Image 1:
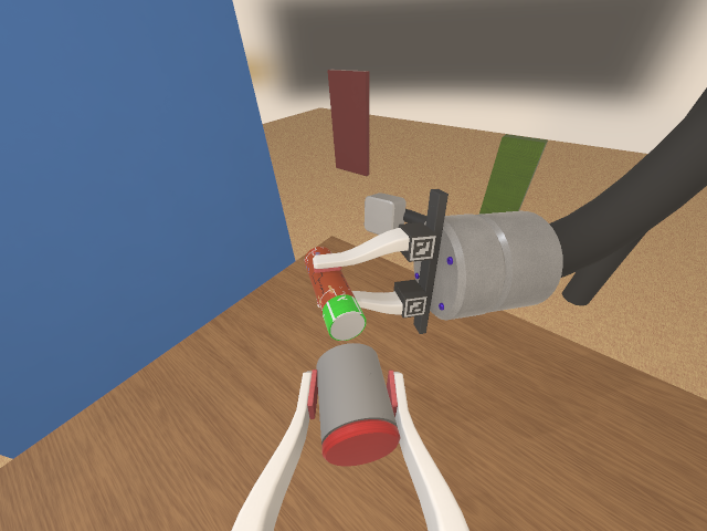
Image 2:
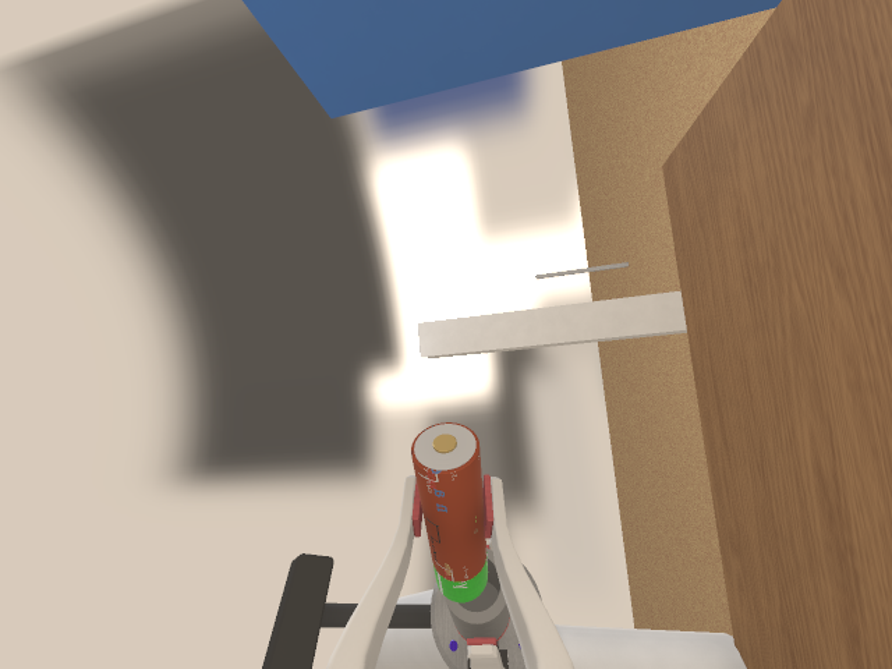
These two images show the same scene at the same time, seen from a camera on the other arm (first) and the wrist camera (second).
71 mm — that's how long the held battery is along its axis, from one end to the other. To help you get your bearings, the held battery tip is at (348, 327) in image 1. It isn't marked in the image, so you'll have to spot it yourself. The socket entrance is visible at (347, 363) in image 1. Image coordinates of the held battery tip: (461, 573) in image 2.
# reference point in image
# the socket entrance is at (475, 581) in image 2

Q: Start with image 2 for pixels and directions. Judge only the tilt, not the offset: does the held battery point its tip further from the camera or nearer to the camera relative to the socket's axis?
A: Nearer

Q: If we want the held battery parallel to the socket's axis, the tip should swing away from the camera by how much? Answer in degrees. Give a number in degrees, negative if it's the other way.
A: +8.7

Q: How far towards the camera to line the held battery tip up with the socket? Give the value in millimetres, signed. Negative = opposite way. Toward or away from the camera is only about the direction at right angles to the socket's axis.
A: -2

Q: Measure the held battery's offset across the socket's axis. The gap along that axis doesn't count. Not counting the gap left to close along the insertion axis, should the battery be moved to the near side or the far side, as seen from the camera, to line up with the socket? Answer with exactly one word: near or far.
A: far

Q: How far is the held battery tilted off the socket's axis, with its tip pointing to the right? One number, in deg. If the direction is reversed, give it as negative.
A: -3.2

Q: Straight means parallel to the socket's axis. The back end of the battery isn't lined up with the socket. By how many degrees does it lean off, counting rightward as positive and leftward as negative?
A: +3.2°
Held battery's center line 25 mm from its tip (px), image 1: (335, 297)
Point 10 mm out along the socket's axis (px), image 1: (344, 346)
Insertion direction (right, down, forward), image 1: [0.17, 0.59, -0.79]
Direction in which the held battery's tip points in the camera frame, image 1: [0.33, 0.55, -0.77]
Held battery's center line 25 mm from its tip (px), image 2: (456, 535)
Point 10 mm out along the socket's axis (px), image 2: (474, 573)
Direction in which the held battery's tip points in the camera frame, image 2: [0.09, 0.88, 0.47]
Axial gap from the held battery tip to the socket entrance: 19 mm
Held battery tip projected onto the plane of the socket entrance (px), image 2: (466, 589)
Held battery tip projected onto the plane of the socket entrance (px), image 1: (353, 357)
